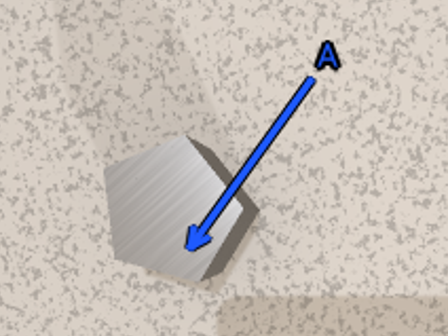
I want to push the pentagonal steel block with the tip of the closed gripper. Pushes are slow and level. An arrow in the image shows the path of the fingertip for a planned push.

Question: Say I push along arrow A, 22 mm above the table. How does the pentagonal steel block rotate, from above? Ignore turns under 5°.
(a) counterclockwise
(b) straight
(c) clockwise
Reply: c
